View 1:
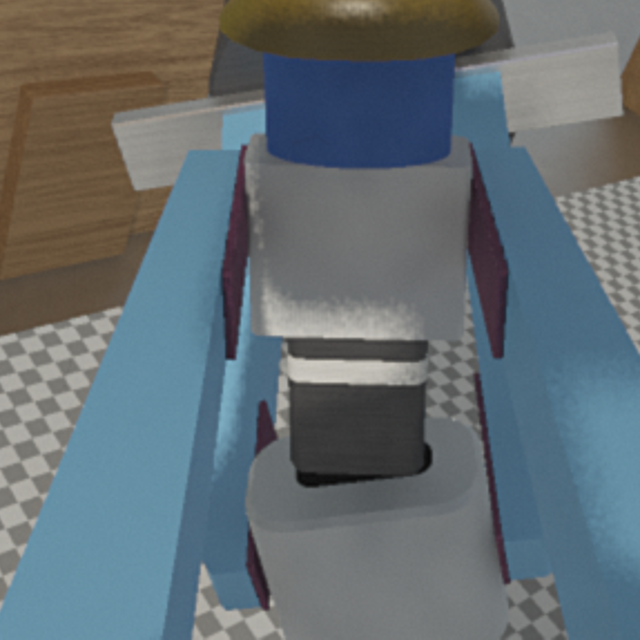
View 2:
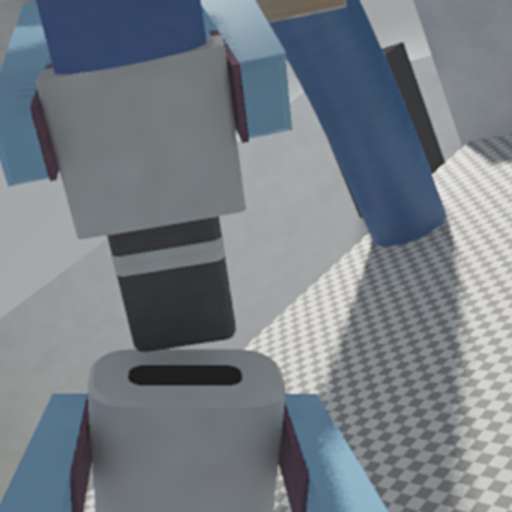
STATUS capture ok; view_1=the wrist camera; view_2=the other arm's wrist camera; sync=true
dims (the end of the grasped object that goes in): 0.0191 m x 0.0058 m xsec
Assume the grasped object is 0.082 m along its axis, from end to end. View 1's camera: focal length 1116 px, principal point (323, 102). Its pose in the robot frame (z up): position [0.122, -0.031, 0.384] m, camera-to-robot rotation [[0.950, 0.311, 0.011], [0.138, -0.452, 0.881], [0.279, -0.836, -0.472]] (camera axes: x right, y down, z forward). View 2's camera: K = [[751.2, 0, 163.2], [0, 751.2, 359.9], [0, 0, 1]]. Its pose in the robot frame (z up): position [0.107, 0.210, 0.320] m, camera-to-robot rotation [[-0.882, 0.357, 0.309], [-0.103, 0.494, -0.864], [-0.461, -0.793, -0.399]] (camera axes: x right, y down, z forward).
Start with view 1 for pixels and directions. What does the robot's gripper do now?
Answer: Tilt the grasped object's tail end 11° left, pivoting on its leading end. Shift the grasped object 0.9 mm right and 4.6 mm farther from the camera. Then guide it straight in.
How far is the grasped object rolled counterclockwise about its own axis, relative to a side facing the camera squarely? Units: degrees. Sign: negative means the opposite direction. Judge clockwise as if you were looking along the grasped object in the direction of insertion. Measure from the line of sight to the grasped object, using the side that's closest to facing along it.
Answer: -2
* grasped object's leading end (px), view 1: (356, 460)
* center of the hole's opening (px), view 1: (363, 463)
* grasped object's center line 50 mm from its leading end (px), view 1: (358, 146)
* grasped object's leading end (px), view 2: (185, 338)
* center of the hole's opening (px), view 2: (185, 375)
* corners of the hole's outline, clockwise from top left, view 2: (128, 364), (240, 364), (244, 385), (127, 385)
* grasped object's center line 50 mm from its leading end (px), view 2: (129, 54)
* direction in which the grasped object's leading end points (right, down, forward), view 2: [0.18, 0.83, 0.53]
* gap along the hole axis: 5.0 mm
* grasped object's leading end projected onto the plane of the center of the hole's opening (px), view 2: (184, 362)
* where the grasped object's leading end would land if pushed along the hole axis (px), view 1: (363, 486)
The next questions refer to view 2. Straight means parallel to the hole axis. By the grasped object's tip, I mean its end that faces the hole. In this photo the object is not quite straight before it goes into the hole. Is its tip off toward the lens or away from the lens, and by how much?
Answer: Away from the lens, 3°
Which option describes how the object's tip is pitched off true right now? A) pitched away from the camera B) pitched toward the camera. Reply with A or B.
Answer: A
